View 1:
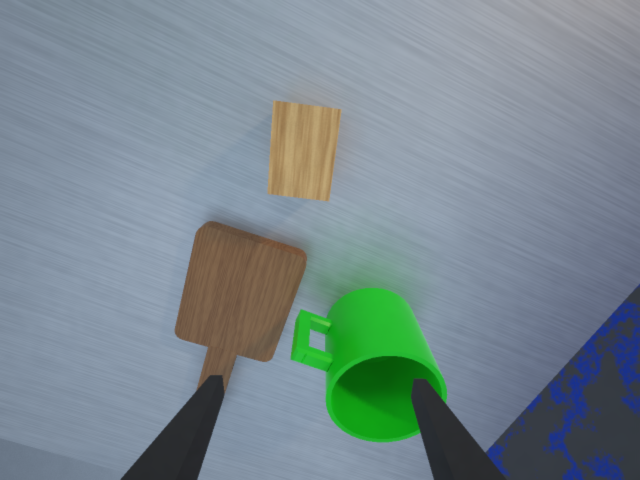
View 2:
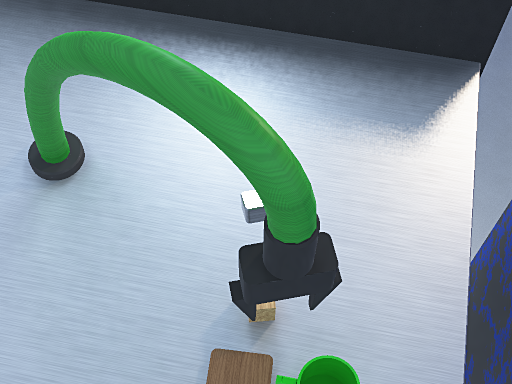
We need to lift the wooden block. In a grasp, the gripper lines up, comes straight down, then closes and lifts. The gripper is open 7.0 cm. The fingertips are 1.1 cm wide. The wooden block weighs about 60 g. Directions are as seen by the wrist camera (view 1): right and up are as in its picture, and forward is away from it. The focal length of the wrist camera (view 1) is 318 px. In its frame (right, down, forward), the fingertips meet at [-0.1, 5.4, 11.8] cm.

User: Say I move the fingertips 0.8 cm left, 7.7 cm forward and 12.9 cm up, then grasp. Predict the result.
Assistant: It's held firmly, and lifts cleanly.

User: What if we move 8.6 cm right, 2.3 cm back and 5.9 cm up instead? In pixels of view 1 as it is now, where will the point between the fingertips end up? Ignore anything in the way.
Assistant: [604, 224]

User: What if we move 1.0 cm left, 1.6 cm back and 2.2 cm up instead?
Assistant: [286, 339]

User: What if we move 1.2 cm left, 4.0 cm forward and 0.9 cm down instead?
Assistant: [293, 366]
